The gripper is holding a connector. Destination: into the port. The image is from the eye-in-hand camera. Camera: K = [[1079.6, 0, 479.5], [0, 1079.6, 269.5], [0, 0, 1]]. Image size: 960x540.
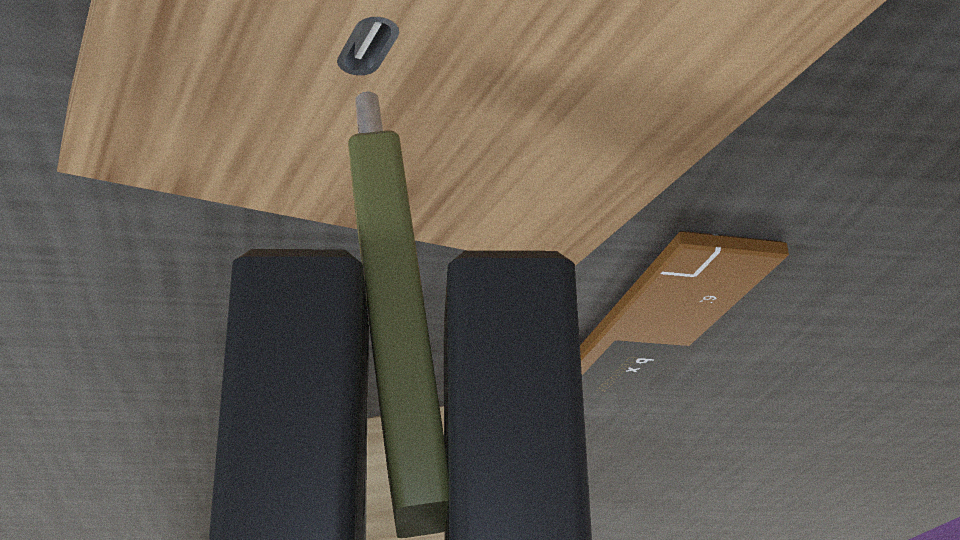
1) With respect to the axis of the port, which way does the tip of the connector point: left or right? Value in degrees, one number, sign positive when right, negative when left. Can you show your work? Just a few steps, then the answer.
Tip at (367, 111)
30 mm back along its center line: (402, 368)
If it were straight, that would be at (364, 365)
The difference has a component of 38.4 px right
At about 10.25 px/mm, that's 38.4 / 10.25 = 3.7 mm
Its rear end leans asin(3.7 / 30) = 7° that way, so its tip points left
So: -7
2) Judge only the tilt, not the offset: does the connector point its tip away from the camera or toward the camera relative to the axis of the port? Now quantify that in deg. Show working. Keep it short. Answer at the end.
If it were straight, the connector would be seen about 55° from end-on
It's seen about 57° from end-on
Its rear end leans 57 - 55 = 2° away from the camera, so its tip points toward the camera
So: 2 deg toward
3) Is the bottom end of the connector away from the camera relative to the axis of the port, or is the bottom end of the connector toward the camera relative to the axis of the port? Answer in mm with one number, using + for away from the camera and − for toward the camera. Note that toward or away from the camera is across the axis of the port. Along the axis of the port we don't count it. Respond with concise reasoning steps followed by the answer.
Tip at (367, 111), port at (367, 46)
Gap along the axis ≈ 8.0 mm
Pushed straight in, it lands at (368, 53)
Its miss has a component of 6.4 px away from the camera
Scale that way ≈ 5.64 px/mm
Offset = 6.4 / 5.64 = 1.1 mm
So: +1.1
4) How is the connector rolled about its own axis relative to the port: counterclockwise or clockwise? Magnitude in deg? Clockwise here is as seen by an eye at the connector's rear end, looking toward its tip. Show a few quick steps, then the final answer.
Across its tip, its midline runs from (356, 112) to (378, 110)
Matched to the port, that would run from (356, 110) to (378, 113)
So it's rolled about 22° counterclockwise
So: 22 deg counterclockwise
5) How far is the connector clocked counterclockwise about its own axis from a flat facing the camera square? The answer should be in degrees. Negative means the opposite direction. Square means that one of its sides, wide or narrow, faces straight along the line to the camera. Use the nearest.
-2
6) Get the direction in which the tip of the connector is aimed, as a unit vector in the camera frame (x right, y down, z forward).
[-0.16, -0.90, 0.40]
